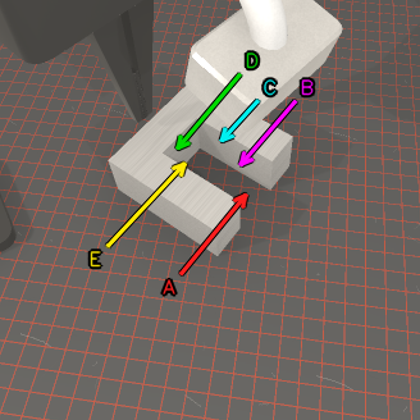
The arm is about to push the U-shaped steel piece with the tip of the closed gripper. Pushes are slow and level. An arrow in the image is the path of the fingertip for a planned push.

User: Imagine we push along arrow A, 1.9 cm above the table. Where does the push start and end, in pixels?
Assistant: From (181, 273) to (245, 195)

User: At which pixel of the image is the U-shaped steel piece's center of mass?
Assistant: (197, 159)

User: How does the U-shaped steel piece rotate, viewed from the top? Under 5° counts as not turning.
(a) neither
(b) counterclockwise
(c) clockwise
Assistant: b
